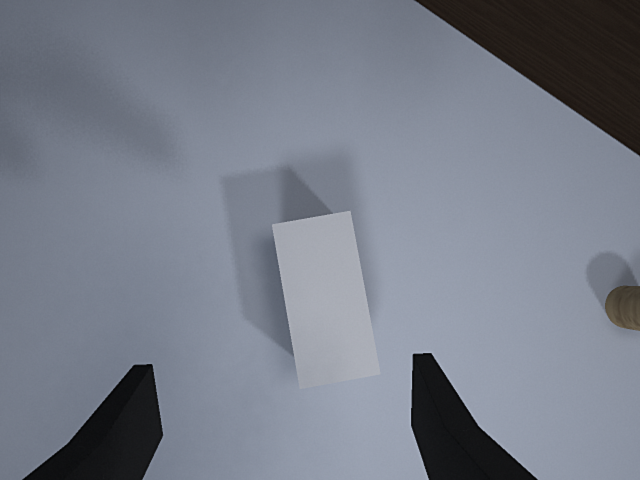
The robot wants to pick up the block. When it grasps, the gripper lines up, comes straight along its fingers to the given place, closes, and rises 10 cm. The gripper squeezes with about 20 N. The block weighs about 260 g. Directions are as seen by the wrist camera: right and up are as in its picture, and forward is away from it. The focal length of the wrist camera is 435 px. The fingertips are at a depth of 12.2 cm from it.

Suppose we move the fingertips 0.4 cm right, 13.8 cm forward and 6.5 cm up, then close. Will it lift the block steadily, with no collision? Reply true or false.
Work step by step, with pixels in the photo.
Open fingertips: (250, 205) and (368, 201)
Their height above the table: 5.7 cm
Way in: clear.
The fingers overlap it by 1.5 cm from their tips.
Width at the pads: 4.6 cm
Once gripped, the pads press on it about 5° from head-on.
Weight: about 260 g
Center of mass: (324, 295)
The pads can hold that.
Answer: true

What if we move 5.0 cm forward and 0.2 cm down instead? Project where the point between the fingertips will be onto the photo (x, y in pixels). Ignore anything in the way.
(295, 354)

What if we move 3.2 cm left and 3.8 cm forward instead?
(205, 358)

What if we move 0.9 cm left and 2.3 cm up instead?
(251, 312)

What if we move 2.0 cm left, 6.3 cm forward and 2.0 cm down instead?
(250, 390)

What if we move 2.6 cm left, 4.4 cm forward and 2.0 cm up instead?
(226, 302)

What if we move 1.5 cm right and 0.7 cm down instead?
(337, 419)

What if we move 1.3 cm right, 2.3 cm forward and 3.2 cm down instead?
(330, 467)

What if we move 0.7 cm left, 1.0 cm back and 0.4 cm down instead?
(254, 426)
